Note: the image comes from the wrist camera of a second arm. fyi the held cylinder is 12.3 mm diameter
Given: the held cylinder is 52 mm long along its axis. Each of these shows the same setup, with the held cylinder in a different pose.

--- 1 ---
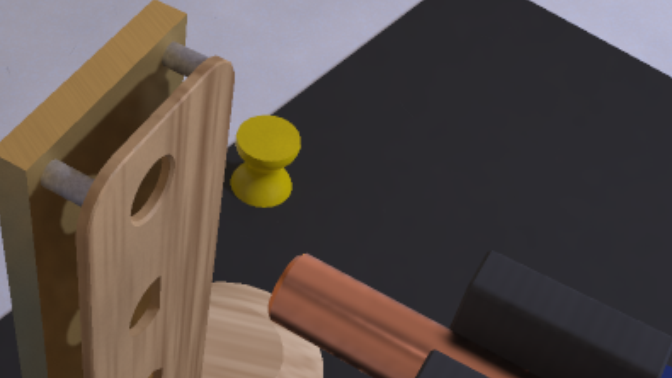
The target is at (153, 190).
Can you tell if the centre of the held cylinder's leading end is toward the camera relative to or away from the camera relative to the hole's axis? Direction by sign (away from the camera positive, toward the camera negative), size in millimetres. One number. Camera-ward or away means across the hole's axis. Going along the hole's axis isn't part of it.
-6

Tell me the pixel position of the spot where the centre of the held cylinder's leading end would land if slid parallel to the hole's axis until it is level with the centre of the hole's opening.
(132, 204)

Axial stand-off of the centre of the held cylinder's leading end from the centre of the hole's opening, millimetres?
30 mm

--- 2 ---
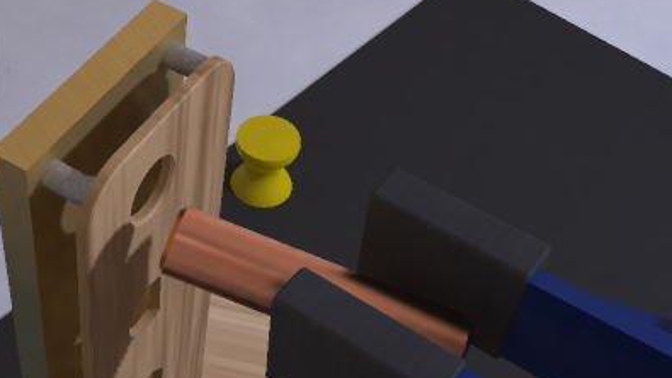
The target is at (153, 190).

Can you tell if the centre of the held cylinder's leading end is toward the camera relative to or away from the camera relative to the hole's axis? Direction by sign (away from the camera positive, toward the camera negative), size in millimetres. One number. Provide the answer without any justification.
-4

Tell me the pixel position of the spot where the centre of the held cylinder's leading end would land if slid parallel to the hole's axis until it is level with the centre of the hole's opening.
(129, 216)

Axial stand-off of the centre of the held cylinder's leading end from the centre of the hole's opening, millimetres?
8 mm

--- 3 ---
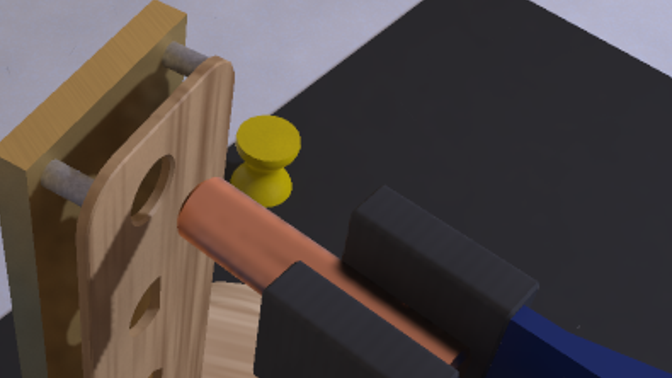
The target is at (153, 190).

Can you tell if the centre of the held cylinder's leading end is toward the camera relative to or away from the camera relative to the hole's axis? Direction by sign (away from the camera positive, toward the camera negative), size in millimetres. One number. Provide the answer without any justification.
-1

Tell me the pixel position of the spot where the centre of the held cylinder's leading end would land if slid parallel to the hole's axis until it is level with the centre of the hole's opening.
(155, 182)

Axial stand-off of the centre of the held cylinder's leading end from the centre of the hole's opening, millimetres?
9 mm

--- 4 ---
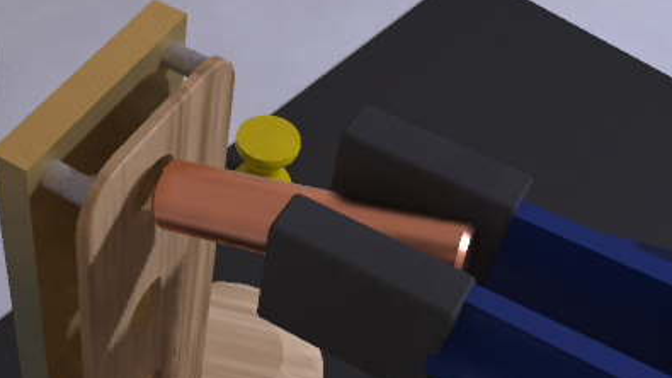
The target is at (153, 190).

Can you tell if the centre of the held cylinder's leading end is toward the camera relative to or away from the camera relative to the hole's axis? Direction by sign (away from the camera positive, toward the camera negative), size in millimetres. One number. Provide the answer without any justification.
-4

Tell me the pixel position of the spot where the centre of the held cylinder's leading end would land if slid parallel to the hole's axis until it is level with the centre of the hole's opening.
(148, 183)

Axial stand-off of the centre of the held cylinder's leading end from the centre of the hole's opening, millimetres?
4 mm

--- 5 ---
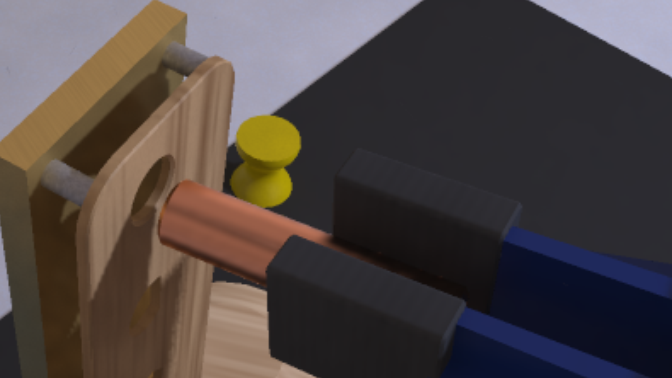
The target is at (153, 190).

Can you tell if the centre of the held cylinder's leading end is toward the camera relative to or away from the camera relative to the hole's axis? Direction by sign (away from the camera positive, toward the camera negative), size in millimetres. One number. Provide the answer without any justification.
0

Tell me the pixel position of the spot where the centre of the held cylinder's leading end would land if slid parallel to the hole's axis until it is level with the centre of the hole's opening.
(149, 199)

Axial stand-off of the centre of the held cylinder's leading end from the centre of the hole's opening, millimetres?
5 mm

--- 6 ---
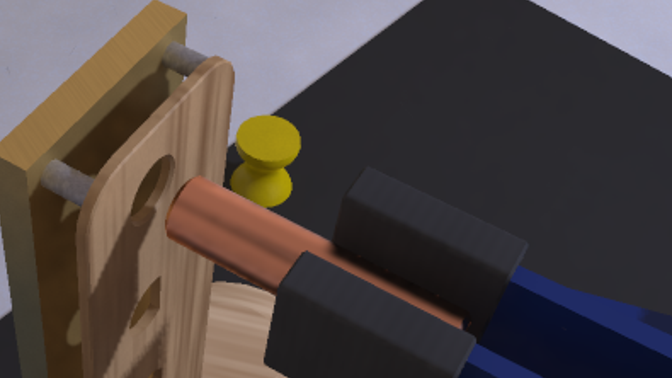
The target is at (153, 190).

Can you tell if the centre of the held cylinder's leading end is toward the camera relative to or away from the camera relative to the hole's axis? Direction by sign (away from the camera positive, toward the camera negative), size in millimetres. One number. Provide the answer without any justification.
0

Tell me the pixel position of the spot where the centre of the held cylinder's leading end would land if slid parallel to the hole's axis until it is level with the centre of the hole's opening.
(153, 190)

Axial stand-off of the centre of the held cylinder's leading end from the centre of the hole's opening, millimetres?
6 mm

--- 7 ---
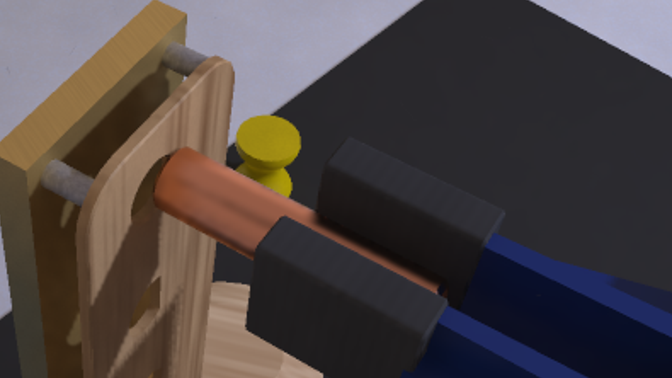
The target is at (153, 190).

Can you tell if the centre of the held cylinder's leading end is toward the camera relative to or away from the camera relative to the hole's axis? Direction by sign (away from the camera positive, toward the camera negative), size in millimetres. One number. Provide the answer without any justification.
3

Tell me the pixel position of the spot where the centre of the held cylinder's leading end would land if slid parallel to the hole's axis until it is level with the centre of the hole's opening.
(167, 174)

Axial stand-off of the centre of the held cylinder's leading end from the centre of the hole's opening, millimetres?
0 mm

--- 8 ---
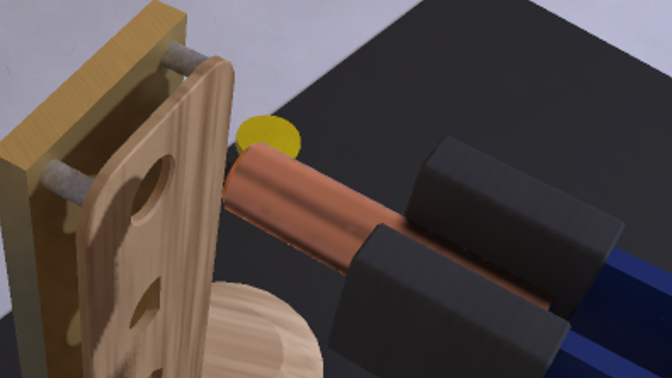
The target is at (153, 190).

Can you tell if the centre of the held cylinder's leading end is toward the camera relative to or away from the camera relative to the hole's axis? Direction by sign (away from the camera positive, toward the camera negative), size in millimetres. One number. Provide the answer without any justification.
-10

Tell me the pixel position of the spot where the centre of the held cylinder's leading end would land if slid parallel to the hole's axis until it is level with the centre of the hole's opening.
(158, 132)

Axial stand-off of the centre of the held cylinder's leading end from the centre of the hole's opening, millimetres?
16 mm
